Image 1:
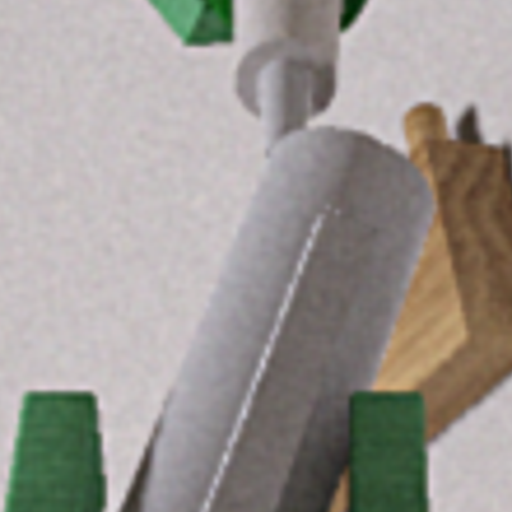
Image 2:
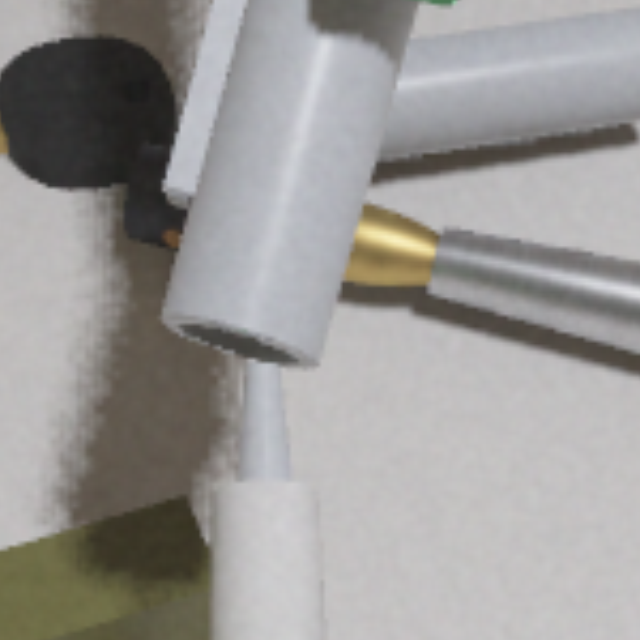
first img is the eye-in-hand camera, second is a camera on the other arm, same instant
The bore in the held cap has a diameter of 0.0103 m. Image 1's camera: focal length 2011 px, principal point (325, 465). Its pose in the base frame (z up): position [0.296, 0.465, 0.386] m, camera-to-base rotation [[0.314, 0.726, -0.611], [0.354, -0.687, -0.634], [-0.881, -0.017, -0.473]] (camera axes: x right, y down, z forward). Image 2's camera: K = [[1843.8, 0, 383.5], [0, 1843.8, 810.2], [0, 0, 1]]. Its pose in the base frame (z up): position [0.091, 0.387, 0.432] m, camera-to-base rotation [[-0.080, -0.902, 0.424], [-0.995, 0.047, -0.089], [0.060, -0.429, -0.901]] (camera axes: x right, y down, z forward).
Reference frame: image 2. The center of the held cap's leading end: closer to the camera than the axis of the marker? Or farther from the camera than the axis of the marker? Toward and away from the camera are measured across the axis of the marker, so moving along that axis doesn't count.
farther
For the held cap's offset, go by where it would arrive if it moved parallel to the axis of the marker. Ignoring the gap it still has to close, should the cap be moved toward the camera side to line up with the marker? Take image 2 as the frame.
Yes
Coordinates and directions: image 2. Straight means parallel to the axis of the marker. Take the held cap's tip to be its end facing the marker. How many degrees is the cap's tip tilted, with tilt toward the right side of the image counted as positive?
-17°
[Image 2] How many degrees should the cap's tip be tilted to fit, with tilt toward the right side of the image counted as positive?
17°
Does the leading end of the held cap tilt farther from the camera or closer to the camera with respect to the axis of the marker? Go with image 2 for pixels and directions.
farther
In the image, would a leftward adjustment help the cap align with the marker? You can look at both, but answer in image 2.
No
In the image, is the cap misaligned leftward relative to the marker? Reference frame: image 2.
Yes
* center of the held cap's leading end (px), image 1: (350, 187)
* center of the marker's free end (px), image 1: (283, 157)
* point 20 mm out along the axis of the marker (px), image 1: (278, 327)
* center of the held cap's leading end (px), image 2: (239, 344)
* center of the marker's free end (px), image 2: (262, 367)
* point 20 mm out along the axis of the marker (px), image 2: (257, 123)
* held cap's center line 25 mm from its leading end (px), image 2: (322, 39)
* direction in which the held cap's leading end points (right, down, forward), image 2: [-0.27, 0.96, 0.07]
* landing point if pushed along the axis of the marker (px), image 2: (240, 388)
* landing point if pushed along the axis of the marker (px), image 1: (350, 159)
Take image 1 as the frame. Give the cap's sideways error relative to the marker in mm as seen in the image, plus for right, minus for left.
+5.1 mm
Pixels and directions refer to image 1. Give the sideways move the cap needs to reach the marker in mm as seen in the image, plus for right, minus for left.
-5.1 mm
